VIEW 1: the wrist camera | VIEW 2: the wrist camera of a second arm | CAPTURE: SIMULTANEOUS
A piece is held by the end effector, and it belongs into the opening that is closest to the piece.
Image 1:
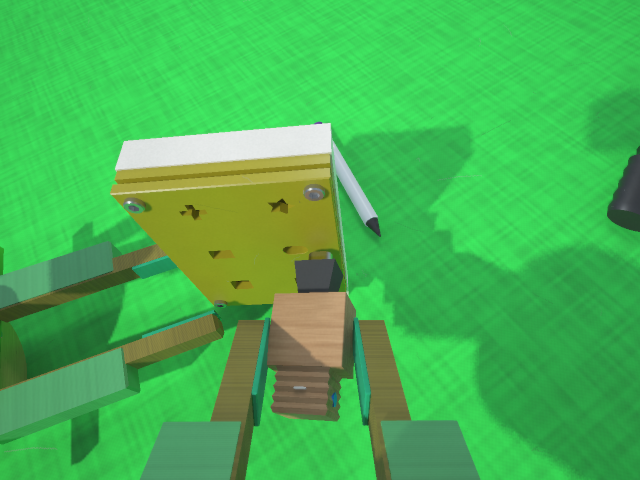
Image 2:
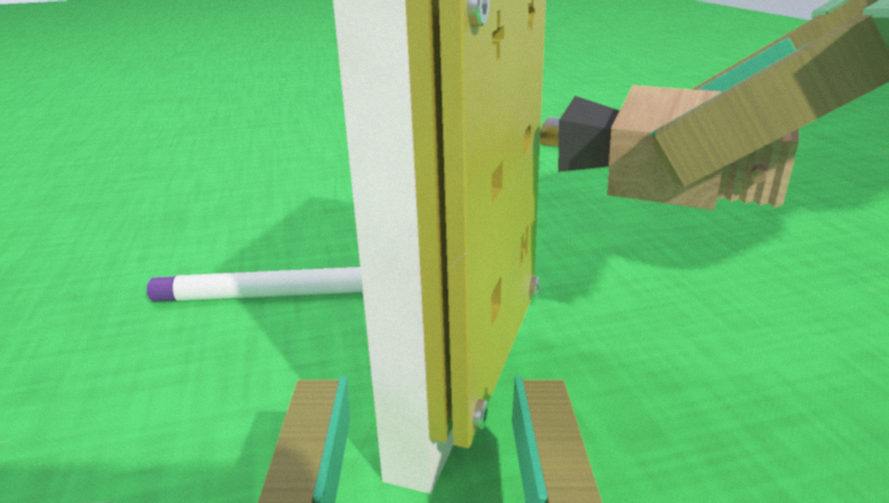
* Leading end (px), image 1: (320,254)
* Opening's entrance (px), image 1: (295,250)
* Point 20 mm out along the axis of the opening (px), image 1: (293,297)
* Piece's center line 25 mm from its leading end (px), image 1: (315,316)
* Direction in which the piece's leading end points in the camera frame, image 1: [0.08, -0.87, 0.49]
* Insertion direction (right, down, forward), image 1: [-0.01, -0.86, 0.51]
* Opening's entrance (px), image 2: (527,139)
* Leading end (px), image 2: (544,131)
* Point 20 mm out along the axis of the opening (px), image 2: (609,145)
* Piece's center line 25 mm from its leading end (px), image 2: (642,141)
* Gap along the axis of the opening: 2.4 mm
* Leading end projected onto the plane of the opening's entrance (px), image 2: (535,130)
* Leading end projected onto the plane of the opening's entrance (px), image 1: (320,249)
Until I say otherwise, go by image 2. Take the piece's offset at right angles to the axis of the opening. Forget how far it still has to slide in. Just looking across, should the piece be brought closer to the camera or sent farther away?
closer
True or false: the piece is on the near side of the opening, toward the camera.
False
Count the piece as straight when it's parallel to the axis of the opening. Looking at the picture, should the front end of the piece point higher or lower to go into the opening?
lower
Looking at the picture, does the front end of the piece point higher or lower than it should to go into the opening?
higher
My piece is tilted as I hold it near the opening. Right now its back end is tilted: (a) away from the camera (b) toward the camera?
b
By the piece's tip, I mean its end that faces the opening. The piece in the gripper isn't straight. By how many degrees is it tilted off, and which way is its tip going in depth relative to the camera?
5°, tip away from the camera
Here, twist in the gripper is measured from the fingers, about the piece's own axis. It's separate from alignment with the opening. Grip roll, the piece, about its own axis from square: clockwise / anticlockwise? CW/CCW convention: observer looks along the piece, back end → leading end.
Anticlockwise
